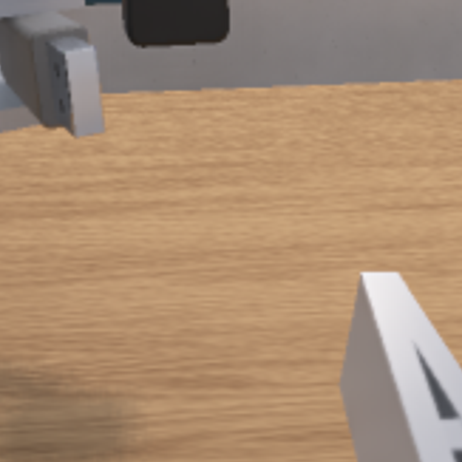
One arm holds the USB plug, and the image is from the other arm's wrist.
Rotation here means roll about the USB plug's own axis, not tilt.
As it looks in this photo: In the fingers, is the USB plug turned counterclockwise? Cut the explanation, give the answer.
yes
